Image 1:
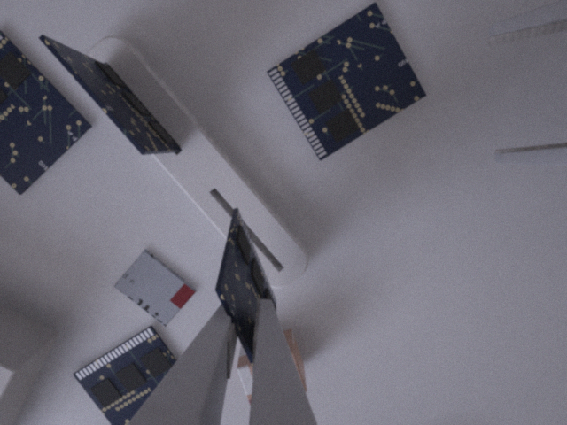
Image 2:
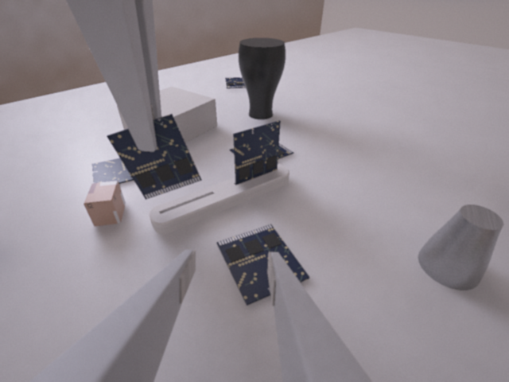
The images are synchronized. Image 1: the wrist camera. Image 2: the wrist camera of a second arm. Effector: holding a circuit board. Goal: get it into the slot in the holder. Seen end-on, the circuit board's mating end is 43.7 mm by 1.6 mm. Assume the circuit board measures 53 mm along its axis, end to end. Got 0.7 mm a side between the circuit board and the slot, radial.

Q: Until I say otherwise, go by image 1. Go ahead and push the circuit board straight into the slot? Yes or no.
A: No. Tilt the circuit board's rear end 15 degrees toward the top of the picture, pivoting on its leading end. Twist it 21 degrees anticlockwise, as seen from its rear end. Shift the circuit board 4 mm to the left and 7 mm toward the top of the picture. Then guide it straight in.
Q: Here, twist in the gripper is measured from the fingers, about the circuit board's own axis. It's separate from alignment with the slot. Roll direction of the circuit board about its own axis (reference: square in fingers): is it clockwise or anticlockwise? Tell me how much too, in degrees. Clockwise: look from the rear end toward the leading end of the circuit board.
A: anticlockwise, 21 degrees
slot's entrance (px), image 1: (247, 230)
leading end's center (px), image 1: (256, 256)
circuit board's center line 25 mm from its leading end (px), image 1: (252, 293)
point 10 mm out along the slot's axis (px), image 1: (245, 235)
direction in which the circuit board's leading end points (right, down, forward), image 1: [-0.01, -0.41, 0.91]
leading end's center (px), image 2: (173, 189)
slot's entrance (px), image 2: (187, 201)
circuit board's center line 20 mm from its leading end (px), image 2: (162, 167)
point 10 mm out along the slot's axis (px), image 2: (186, 191)
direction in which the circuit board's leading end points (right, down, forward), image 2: [0.25, 0.78, 0.57]
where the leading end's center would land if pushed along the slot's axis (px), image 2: (177, 204)
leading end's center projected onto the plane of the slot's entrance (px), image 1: (257, 247)
